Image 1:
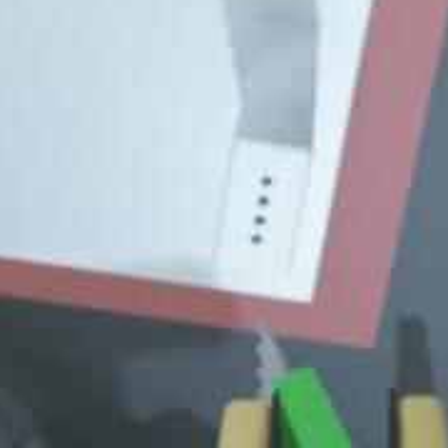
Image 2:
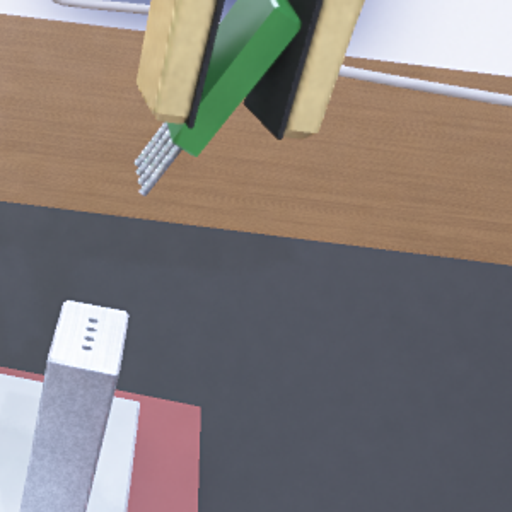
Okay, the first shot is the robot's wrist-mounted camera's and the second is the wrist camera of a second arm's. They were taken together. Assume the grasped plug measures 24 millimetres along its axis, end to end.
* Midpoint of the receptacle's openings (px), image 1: (261, 211)
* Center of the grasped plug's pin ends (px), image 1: (262, 359)
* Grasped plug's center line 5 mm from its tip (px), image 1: (282, 403)
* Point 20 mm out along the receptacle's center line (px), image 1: (242, 347)
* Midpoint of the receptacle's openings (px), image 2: (90, 333)
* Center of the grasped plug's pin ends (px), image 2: (140, 178)
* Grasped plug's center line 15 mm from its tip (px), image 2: (224, 69)
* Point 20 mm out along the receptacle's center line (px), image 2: (121, 189)
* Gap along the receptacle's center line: 0.0215 m
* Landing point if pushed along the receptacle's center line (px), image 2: (105, 334)
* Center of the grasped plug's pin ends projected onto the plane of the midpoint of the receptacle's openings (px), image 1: (279, 210)
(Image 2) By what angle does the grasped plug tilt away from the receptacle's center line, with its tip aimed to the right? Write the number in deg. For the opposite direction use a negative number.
-25
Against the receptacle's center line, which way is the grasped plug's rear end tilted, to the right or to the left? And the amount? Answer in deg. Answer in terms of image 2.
25° right
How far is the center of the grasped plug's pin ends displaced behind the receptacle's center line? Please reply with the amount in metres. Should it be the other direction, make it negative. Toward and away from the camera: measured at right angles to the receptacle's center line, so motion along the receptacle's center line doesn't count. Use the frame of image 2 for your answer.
0.0005
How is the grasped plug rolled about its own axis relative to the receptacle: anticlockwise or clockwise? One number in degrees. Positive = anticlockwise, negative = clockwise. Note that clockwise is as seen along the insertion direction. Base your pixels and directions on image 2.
10
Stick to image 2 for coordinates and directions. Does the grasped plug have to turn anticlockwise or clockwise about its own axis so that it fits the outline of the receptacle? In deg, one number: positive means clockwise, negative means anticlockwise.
10
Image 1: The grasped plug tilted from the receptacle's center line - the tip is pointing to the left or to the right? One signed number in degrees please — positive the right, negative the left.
-25
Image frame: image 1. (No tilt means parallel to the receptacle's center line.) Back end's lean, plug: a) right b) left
a
